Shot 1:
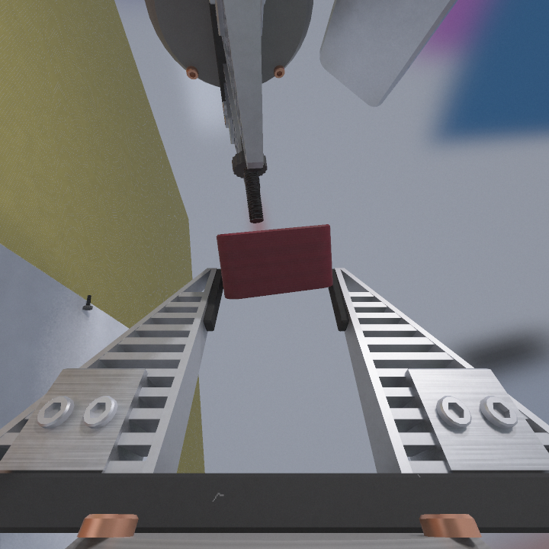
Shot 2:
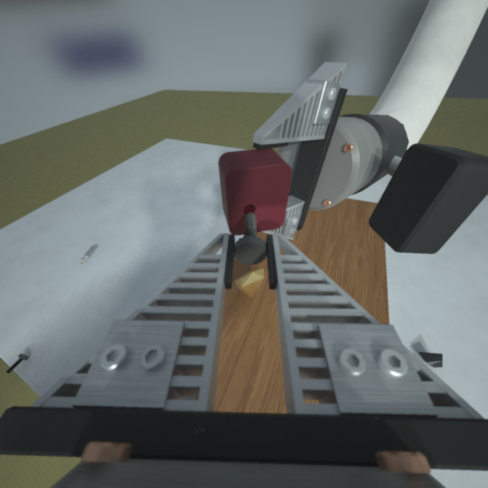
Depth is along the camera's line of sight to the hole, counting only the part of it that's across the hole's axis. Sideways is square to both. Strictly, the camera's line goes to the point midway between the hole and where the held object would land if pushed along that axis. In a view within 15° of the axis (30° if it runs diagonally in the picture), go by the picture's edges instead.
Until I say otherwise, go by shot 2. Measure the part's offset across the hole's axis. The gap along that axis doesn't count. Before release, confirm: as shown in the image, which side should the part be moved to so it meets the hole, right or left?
Right

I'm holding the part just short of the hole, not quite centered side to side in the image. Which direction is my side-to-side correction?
Rightward.

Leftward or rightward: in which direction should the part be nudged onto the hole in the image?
Rightward

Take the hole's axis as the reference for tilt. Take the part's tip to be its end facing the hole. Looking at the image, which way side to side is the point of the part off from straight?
Right

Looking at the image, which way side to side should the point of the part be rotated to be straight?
Left

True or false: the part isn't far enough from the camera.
False

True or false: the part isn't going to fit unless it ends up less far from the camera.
True

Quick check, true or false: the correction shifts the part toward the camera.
True
